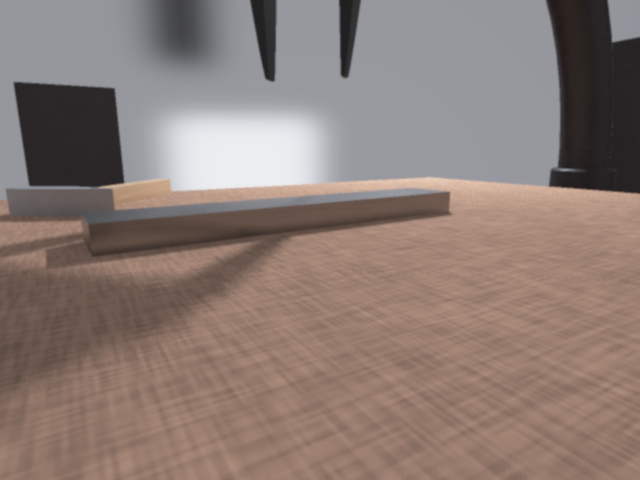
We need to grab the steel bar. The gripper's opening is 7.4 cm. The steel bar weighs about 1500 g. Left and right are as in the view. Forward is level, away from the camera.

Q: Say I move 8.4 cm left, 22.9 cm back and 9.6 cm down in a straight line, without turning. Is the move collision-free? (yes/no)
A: yes
